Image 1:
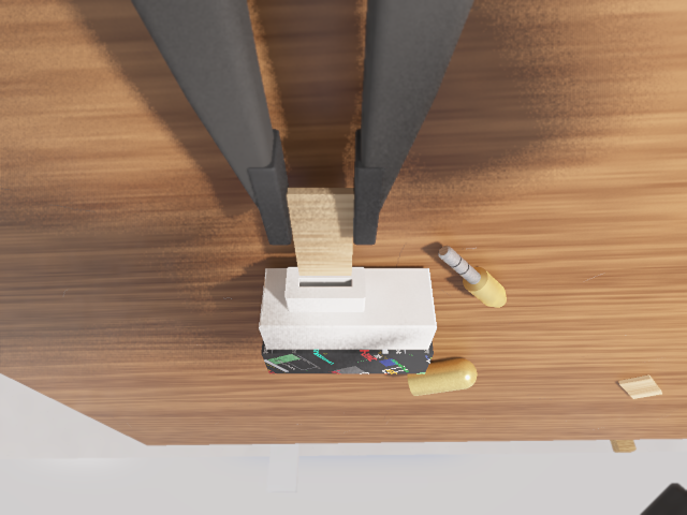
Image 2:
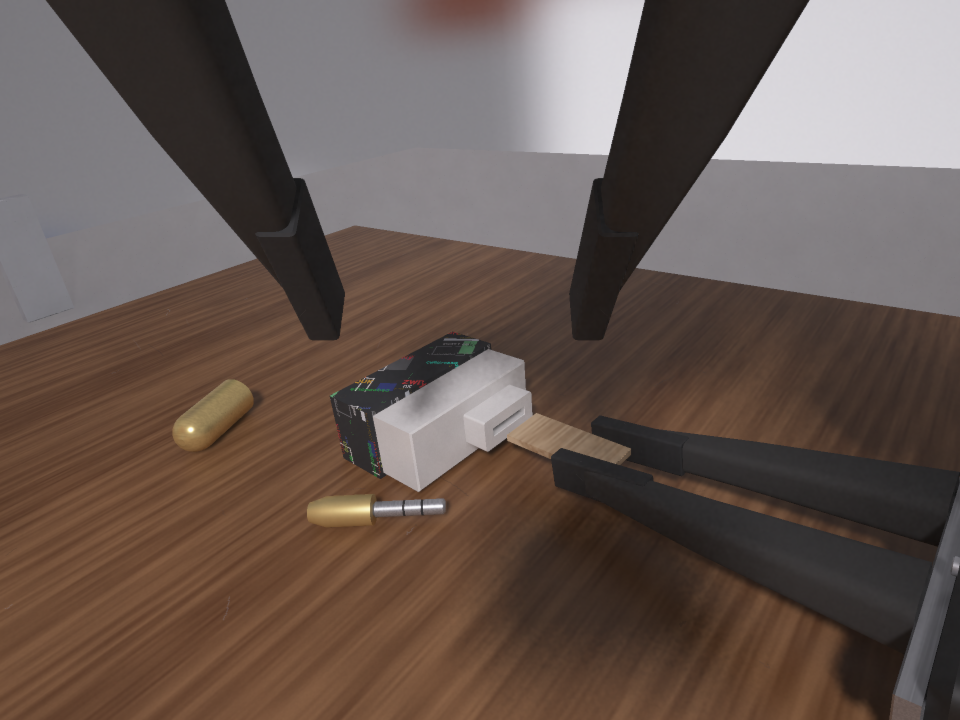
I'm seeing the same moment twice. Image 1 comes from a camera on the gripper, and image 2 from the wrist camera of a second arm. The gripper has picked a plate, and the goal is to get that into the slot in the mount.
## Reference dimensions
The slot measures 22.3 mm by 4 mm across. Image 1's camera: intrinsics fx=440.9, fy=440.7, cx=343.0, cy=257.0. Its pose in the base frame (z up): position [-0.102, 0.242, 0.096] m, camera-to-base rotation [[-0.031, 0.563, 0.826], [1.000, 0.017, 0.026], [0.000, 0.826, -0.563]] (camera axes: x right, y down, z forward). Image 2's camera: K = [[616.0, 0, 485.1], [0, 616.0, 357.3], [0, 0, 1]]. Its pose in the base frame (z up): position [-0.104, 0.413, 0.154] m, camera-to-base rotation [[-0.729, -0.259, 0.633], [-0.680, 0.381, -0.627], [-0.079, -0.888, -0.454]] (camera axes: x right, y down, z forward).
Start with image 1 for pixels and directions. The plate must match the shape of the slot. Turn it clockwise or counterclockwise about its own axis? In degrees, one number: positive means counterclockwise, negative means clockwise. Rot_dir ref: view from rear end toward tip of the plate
0
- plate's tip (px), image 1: [325, 272]
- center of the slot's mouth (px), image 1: [325, 282]
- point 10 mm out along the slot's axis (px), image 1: [324, 269]
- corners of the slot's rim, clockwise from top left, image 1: [299, 278], [351, 278], [351, 286], [299, 286]
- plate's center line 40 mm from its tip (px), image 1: [321, 209]
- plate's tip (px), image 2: [521, 426]
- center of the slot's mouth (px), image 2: [509, 421]
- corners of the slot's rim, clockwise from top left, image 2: [493, 428], [524, 406], [524, 413], [494, 436]
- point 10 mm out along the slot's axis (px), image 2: [526, 427]
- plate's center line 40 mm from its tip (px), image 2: [598, 456]
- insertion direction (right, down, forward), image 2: [-0.75, -0.25, 0.61]
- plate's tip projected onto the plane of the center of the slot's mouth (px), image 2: [509, 421]
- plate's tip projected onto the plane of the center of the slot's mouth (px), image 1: [326, 282]
